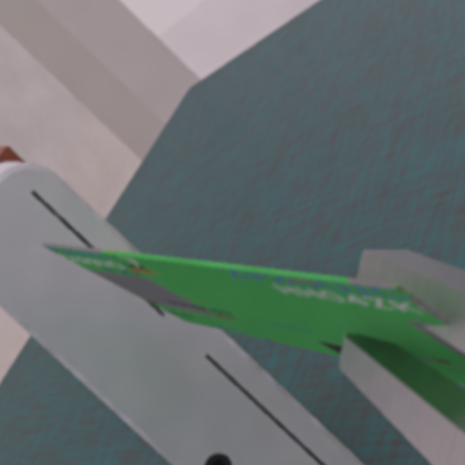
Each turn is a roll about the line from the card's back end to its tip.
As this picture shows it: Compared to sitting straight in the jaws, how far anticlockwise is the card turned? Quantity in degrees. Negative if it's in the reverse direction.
-31.3
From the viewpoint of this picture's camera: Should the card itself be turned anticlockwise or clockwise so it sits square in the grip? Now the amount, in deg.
anticlockwise, 31.3°
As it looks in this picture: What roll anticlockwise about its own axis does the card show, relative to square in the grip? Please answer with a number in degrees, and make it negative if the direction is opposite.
-31.3
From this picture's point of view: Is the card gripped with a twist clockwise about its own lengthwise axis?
yes
